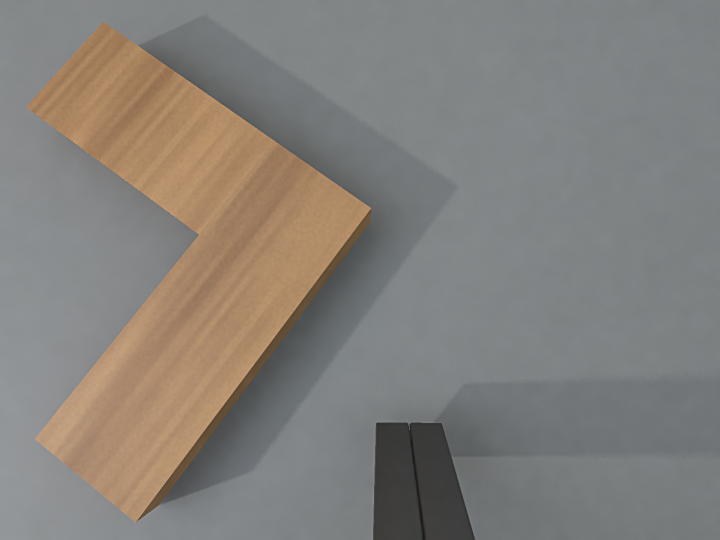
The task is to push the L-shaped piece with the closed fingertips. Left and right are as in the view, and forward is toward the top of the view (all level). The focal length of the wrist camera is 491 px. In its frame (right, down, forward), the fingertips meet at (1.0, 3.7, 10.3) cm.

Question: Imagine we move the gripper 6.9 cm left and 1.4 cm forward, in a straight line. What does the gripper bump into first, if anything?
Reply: The L-shaped piece
